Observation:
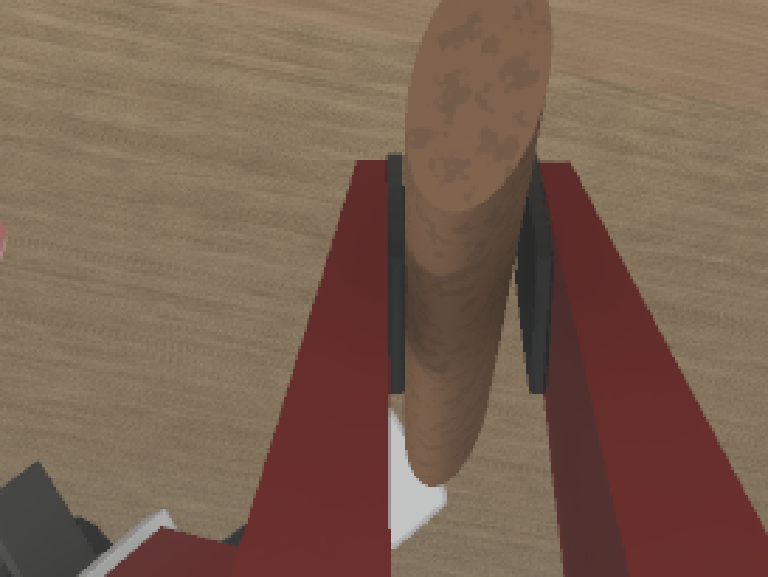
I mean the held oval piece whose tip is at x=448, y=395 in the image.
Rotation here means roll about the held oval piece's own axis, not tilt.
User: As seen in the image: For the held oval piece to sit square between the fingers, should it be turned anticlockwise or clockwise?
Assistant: Anticlockwise

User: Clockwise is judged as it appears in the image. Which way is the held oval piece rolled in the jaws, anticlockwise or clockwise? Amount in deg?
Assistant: 16° clockwise
